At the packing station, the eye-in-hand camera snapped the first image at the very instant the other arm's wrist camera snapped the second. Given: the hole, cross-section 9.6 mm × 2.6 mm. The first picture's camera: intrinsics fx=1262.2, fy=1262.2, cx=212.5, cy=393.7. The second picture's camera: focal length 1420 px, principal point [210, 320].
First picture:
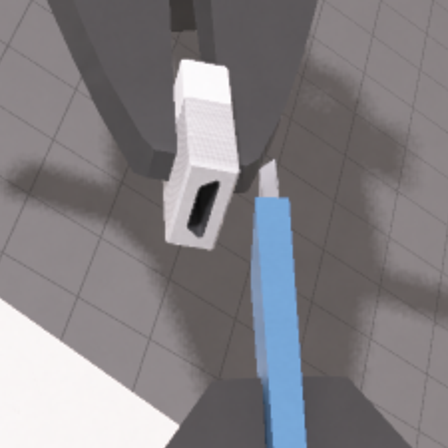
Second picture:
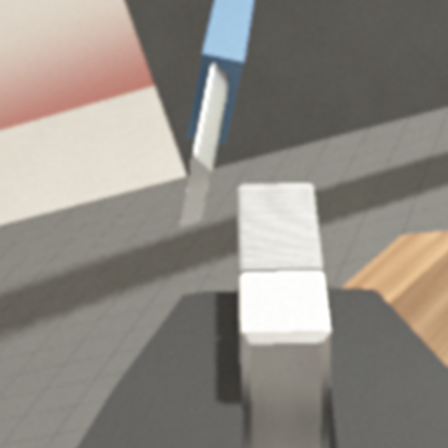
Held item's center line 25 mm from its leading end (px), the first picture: [272, 283]
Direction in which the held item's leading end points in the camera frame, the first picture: [0.01, -0.54, 0.84]
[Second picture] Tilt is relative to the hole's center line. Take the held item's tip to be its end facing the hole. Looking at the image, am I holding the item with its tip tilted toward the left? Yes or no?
Yes
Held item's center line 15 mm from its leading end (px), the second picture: [216, 90]
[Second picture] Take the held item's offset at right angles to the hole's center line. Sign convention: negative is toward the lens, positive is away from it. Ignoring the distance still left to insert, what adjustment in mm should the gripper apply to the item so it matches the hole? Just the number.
5.2
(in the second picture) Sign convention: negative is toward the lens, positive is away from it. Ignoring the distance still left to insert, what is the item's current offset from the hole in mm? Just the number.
-5.2
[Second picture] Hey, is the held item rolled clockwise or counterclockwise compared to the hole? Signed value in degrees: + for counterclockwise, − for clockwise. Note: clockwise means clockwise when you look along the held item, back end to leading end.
+11.9
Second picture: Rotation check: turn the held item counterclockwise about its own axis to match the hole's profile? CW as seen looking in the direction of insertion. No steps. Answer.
No
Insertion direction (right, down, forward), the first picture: [-0.06, -0.73, 0.68]
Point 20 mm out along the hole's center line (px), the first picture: [211, 316]
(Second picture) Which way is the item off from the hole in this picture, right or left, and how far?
Left, 7.0 mm
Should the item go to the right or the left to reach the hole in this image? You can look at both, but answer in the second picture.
The right
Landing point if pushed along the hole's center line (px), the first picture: [265, 185]
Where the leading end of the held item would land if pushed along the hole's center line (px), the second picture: [195, 200]
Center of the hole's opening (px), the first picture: [202, 208]
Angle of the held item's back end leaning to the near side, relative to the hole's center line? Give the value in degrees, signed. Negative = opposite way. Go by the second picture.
+13.2
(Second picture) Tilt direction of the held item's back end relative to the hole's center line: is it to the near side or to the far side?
Near side
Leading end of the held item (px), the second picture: [196, 194]
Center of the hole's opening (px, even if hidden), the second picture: [275, 249]
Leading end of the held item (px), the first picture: [265, 191]
